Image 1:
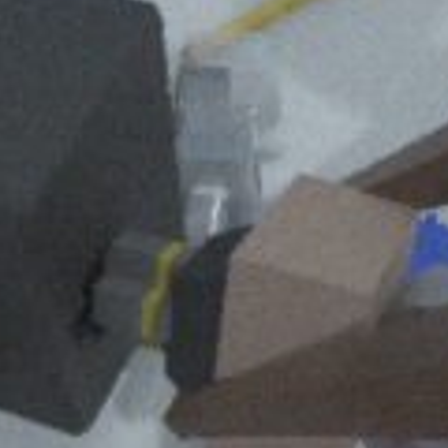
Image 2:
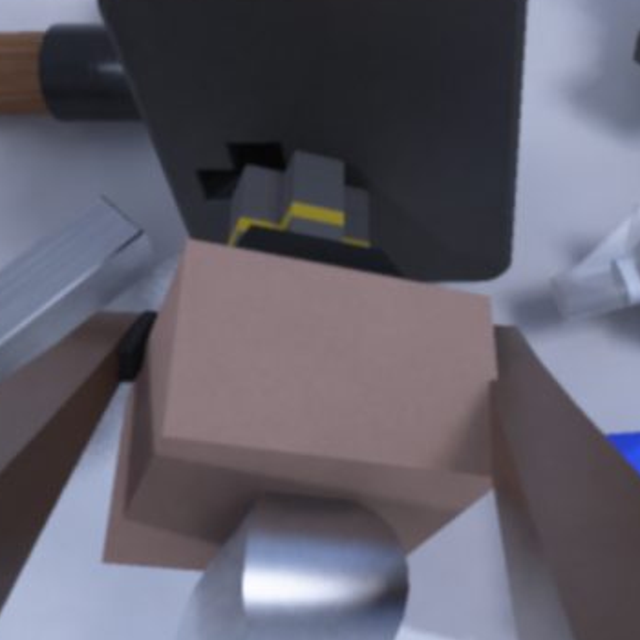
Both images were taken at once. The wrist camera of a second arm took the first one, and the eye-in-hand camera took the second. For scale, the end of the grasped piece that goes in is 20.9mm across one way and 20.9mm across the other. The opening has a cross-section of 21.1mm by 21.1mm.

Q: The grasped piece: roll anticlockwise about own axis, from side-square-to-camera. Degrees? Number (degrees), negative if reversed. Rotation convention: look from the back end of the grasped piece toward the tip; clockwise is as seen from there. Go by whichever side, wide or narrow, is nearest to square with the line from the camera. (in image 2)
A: -15

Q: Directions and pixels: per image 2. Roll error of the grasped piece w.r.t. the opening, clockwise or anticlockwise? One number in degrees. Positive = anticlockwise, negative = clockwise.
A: -25

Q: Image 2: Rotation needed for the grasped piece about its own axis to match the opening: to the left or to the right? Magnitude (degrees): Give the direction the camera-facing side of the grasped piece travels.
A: Left, 25°

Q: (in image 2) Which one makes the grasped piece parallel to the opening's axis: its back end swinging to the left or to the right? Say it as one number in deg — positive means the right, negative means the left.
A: -2

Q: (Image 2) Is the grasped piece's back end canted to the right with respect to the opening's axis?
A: Yes

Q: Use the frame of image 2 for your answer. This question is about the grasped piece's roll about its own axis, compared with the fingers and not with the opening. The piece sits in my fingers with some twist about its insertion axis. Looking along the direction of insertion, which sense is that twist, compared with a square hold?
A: Clockwise

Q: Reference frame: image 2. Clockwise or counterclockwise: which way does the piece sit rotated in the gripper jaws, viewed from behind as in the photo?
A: Clockwise
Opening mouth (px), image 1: [97, 299]
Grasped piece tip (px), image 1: [112, 282]
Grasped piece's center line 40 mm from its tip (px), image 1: [297, 336]
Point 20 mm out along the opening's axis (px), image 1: [187, 329]
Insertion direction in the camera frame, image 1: [-0.93, -0.32, 0.20]
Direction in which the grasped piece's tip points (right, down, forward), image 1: [-0.94, -0.30, 0.16]
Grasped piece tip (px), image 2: [300, 191]
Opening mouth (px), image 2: [265, 185]
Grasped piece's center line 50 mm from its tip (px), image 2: [287, 482]
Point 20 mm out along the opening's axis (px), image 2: [252, 287]
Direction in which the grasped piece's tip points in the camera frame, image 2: [-0.03, -0.82, 0.57]
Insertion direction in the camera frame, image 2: [0.01, -0.81, 0.58]
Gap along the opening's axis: 0.001 m
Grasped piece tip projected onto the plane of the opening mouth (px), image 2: [301, 188]
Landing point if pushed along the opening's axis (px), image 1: [110, 281]
